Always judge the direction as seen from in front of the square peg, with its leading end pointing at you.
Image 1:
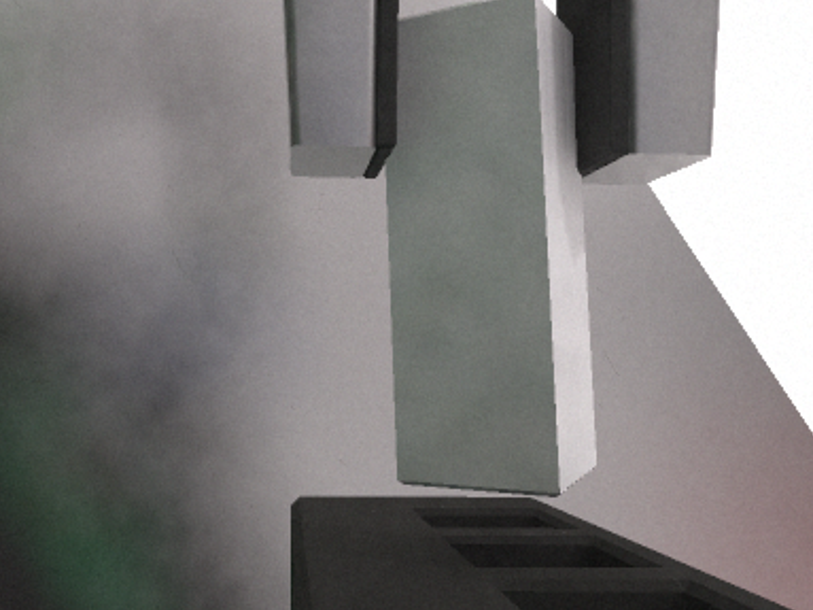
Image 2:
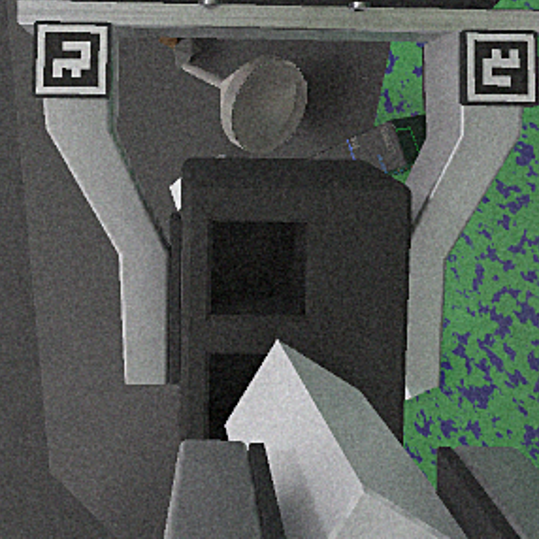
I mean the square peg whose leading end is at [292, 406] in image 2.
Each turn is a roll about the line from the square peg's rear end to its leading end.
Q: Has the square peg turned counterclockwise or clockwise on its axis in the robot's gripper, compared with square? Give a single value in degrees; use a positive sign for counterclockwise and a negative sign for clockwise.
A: 31
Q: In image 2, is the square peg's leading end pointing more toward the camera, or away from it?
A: Away
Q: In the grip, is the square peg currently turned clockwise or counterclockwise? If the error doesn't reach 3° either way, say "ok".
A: Counterclockwise
